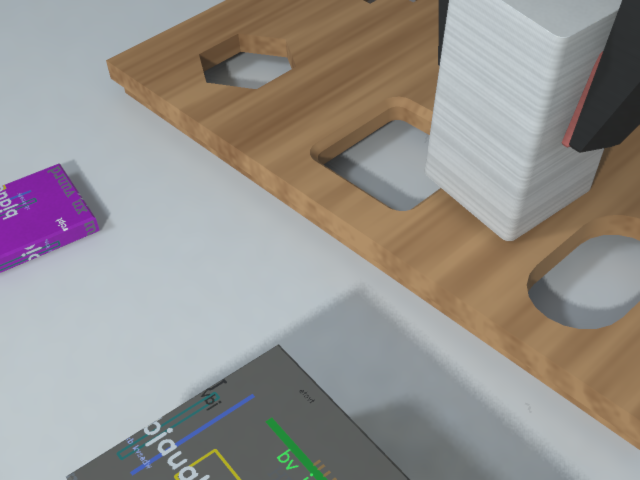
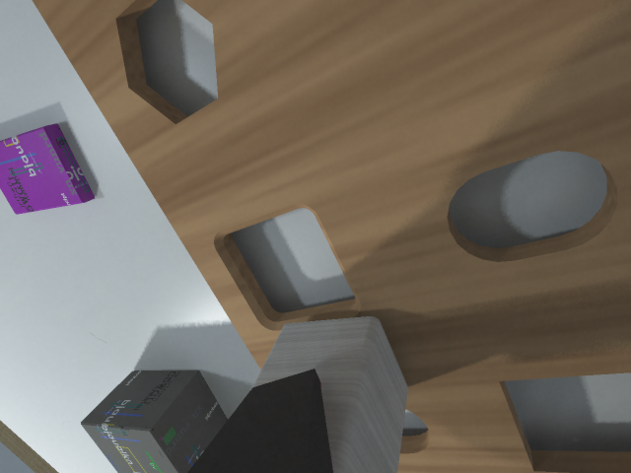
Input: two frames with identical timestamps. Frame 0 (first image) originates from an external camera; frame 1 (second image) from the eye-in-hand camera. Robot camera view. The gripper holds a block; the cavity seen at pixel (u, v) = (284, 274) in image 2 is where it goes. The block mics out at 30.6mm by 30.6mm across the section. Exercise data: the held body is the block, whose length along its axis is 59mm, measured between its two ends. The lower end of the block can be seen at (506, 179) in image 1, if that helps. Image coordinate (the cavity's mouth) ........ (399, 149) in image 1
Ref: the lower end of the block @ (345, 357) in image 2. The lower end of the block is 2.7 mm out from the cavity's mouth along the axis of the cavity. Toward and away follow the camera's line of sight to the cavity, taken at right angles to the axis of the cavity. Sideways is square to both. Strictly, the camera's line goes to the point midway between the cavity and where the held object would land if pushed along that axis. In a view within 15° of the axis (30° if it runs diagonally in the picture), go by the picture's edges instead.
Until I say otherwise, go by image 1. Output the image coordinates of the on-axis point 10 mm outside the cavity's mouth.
(399, 119)
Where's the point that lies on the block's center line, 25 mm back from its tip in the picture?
(525, 103)
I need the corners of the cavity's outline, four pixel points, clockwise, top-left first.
(311, 151), (396, 97), (488, 147), (402, 209)
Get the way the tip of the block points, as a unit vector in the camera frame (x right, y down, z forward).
[-0.02, 0.65, 0.76]
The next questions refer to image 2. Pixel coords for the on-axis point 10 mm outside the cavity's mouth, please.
(269, 293)
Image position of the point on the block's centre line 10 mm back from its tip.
(336, 385)
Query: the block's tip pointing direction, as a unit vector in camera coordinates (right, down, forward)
[0.30, -0.54, 0.79]
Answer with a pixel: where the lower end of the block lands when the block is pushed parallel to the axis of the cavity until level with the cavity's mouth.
(347, 351)
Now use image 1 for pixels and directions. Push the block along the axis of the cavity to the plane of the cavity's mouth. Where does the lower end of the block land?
(506, 187)
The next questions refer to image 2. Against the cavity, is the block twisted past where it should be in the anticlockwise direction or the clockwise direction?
clockwise
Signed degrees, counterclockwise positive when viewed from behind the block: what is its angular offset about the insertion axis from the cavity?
-5
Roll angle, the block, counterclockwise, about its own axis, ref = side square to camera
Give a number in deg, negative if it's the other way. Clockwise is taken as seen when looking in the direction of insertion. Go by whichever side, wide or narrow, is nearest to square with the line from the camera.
32
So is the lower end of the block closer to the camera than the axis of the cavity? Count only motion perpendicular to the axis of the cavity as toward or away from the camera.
no
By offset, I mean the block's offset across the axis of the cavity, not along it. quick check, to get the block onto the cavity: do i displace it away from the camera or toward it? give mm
toward the camera, 14 mm
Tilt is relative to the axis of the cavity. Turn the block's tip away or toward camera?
away
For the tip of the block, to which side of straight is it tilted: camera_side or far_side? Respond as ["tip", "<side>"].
["tip", "camera_side"]
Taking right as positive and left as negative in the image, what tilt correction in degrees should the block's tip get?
4°
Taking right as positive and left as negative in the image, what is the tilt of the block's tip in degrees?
-4°
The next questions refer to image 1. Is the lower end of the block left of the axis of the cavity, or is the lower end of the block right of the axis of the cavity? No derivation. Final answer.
right
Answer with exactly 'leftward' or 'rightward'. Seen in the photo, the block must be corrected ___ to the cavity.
leftward
